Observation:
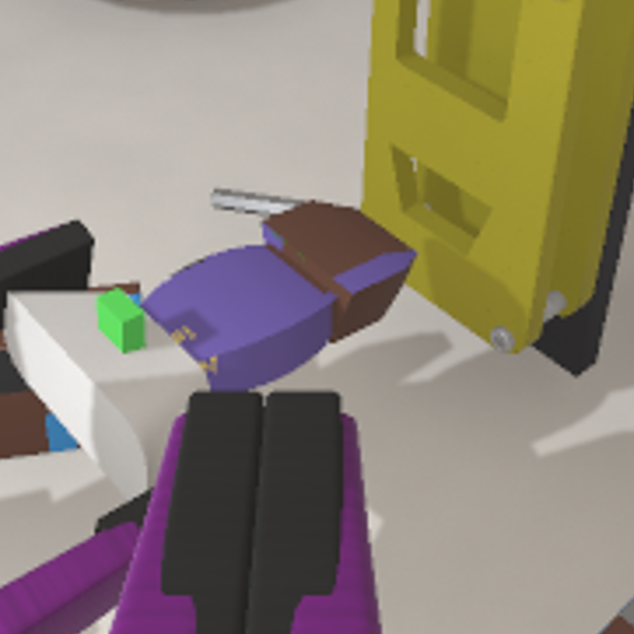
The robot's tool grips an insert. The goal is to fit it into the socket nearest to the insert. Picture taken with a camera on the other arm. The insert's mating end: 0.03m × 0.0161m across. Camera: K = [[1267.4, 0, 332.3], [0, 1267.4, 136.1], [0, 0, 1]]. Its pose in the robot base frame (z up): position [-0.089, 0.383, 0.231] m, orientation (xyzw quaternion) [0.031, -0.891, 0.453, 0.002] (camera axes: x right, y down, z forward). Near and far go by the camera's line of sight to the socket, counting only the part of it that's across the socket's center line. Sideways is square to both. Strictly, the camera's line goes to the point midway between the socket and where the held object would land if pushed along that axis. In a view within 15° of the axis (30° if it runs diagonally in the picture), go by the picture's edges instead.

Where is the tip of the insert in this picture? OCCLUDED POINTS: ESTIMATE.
(385, 250)
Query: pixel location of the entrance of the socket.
(436, 204)
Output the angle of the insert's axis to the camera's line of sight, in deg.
56°
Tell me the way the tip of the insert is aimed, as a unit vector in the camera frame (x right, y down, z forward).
[0.78, -0.30, 0.56]
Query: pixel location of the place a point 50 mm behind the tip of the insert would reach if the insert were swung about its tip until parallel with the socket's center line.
(199, 364)
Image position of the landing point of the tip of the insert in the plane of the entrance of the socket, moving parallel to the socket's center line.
(453, 208)
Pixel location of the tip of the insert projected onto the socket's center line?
(368, 246)
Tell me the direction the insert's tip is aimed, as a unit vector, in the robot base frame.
[-0.74, -0.66, -0.07]
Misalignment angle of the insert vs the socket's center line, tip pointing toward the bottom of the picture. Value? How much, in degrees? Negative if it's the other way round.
6
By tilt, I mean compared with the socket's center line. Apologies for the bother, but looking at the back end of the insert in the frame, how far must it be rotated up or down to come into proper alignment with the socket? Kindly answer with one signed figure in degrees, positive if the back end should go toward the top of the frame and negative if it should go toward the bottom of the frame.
-6°
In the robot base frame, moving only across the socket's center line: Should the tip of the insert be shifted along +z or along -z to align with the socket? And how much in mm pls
-z, 2 mm
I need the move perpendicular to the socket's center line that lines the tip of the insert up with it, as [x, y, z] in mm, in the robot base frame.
[3.6, -3.5, -2.1]
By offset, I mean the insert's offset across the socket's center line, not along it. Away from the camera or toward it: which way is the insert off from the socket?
toward
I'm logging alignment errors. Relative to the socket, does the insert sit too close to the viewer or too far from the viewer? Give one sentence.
It sits too close to the viewer.
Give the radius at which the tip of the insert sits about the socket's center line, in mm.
5 mm
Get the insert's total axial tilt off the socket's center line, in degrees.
6°
